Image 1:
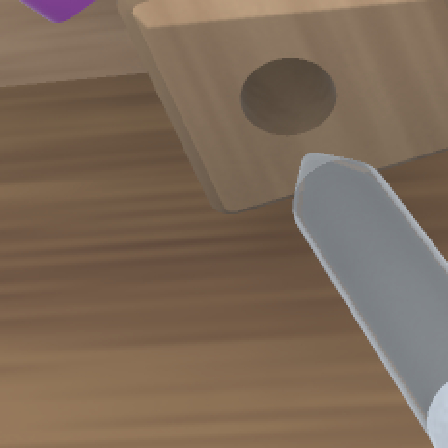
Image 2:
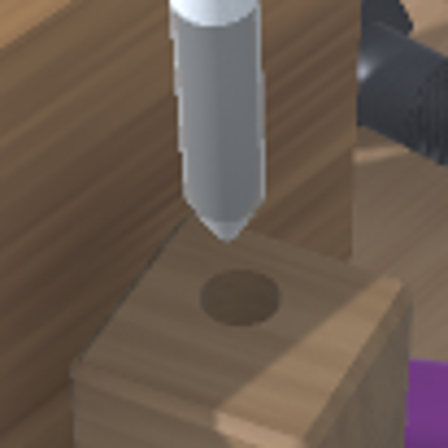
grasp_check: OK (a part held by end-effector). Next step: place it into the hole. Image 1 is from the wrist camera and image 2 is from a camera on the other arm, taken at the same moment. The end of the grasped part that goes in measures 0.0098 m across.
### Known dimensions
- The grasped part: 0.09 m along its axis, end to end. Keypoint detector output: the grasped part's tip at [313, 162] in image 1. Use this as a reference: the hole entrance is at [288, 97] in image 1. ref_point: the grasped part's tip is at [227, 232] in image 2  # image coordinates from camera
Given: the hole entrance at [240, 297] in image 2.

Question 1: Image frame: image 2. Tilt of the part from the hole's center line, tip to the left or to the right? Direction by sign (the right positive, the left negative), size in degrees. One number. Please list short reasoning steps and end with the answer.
Tip at [227, 232]
30 mm back along its center line: [219, 76]
If it were straight, that would be at [226, 38]
The difference has a component of 7.2 px to the left
At about 8.75 px/mm, that's 7.2 / 8.75 = 0.8 mm
Its tail end leans asin(0.8 / 30) = 2° that way, so its tip points to the right
Answer: 2
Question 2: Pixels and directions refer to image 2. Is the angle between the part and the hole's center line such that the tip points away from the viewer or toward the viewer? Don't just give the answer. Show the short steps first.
If it were straight, the part would be seen about 48° from end-on
It's seen about 36° from end-on
Its tail end leans 48 - 36 = 12° toward the viewer, so its tip points away from the viewer
Answer: Away
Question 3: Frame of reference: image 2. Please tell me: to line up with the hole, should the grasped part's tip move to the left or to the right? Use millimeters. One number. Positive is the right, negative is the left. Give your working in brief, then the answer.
Tip at [227, 232], hole at [240, 297]
Gap along the axis ≈ 10.9 mm
Pushed straight in, it lands at [228, 297]
Its miss has a component of 12.3 px to the left
Scale that way ≈ 7.91 px/mm
Offset = 12.3 / 7.91 = 1.6 mm
Answer: 1.6
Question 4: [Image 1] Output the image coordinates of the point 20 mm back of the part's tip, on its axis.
[380, 259]
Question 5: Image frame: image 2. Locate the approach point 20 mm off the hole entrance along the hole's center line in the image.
[240, 177]
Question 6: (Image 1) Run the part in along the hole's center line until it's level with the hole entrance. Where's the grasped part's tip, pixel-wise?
[297, 105]
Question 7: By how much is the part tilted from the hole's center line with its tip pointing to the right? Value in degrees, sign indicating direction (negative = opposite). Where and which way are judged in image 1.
-11
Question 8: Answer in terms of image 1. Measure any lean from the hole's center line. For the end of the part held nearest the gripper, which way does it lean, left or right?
right
